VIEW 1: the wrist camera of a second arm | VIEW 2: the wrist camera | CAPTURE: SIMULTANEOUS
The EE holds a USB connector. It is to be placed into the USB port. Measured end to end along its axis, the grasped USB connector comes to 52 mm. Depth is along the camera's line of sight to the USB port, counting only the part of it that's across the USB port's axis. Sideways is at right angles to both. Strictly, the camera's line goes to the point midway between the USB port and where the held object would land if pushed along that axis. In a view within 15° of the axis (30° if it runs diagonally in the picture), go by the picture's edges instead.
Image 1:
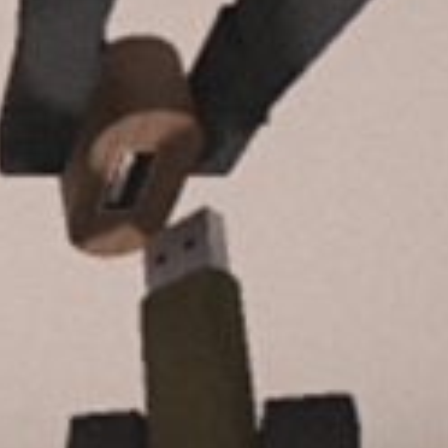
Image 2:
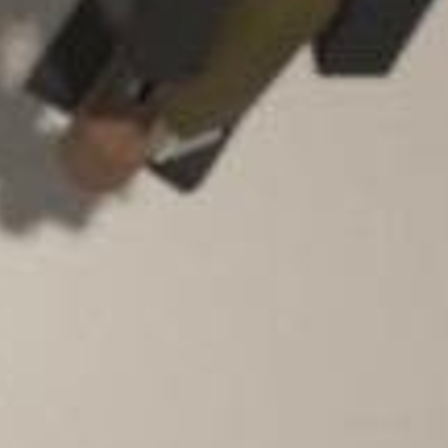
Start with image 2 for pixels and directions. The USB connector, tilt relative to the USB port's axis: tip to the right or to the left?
Right

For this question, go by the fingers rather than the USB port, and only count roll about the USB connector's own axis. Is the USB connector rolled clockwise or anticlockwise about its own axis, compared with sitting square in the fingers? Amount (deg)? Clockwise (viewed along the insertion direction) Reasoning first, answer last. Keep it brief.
Across its tip, its midline runs from [174, 128] to [185, 151]
Square in the fingers, that would run from [178, 128] to [180, 152]
So it's rolled about 23° anticlockwise
Final answer: Anticlockwise, 23 degrees

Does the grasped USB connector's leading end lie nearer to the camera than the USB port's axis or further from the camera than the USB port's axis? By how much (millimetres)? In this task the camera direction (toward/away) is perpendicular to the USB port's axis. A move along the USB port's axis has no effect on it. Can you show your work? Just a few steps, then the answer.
Image 2: tip at [179, 140], USB port at [148, 75]
Image 1: tip at [181, 228], USB port at [127, 182]
Let g be the gap along the axis, d the offset away from image 2's camera, and s the offset to the right in image 2
s ≈ 11.6 mm
In image 2 it looks -5.1 mm out along the axis: 0.58 g + 0.81 d - 0.04 s = -5.1
In image 1 it looks 9.0 mm out along the axis: 0.74 g - 0.57 d + 0.35 s = 9.0
Solving: g = 1.5 mm, d = -6.8 mm
Final answer: Nearer, 6.8 mm

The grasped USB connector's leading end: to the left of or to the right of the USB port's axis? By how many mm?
Right, 11.6 mm

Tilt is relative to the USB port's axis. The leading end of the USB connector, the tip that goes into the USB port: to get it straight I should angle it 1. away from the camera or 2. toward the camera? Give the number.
2

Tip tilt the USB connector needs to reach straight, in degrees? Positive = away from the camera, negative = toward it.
-5°

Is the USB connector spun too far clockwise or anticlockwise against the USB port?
clockwise

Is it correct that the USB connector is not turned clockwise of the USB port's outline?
No
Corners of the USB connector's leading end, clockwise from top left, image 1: [140, 240], [206, 203], [224, 215], [159, 251]
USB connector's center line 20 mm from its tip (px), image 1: [192, 337]
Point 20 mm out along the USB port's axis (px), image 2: [196, 15]
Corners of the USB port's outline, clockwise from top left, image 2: [152, 41], [175, 57], [144, 109], [119, 92]
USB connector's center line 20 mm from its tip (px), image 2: [219, 86]
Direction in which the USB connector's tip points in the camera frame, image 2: [-0.13, 0.23, 0.96]
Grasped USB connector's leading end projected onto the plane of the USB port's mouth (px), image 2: [176, 143]
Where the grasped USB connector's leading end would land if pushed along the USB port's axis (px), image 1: [180, 221]
